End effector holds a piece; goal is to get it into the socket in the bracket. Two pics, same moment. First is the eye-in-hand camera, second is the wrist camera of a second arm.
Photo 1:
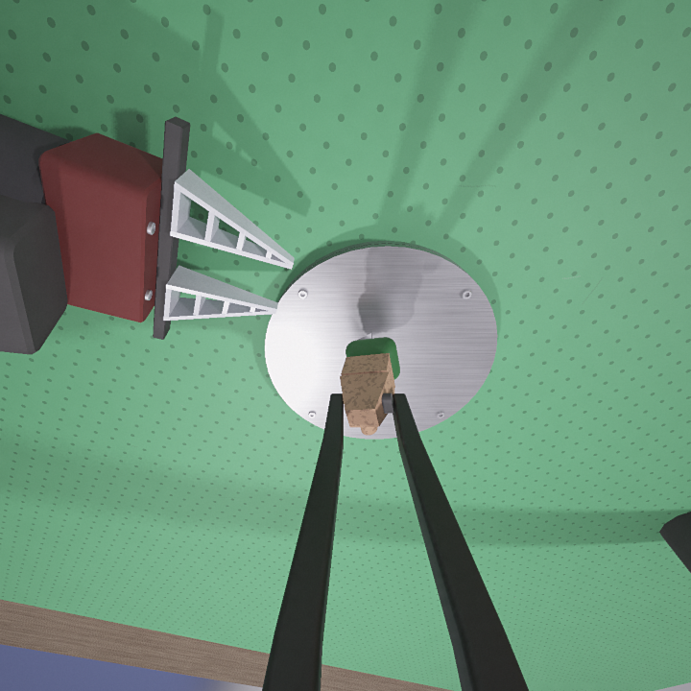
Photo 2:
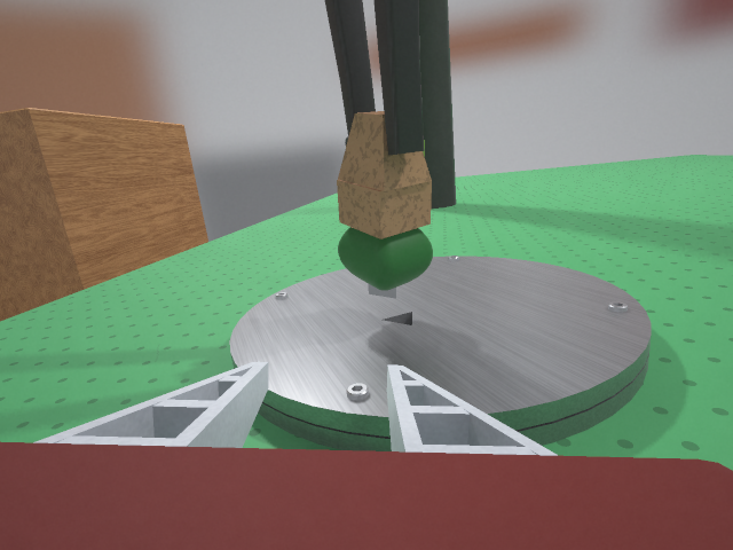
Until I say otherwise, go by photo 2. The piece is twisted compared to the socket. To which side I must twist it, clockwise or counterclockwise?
Clockwise
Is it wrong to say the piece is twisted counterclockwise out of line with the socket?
No
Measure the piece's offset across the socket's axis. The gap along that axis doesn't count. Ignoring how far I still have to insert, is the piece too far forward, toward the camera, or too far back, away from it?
It's too far back.
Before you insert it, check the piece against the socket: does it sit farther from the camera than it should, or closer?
Farther
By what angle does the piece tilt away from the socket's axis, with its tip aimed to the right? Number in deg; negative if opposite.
-4
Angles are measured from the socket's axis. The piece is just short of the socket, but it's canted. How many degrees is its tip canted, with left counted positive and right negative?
+4°
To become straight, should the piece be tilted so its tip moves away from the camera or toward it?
It should be tilted so its tip moves toward the camera.
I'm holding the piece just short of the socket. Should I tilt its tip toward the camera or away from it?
Toward the camera.
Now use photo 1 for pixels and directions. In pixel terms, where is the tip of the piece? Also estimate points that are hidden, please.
(375, 345)
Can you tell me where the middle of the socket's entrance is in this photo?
(365, 341)
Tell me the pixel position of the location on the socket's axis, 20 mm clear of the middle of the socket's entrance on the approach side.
(367, 360)
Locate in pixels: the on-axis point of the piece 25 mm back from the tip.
(371, 370)
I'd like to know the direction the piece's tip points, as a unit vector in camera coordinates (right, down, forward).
[0.18, -0.53, 0.83]
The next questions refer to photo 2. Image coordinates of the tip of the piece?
(385, 292)
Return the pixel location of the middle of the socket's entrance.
(401, 318)
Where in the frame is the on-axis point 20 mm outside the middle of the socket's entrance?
(397, 265)
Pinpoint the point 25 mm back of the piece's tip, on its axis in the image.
(384, 227)
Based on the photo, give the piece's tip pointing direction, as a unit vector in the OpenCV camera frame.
[0.04, 0.90, 0.43]
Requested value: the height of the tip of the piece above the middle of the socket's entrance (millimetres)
9
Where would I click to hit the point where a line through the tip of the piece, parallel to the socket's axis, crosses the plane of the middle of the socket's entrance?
(387, 316)
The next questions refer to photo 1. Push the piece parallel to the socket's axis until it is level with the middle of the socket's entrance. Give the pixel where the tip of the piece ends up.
(374, 337)
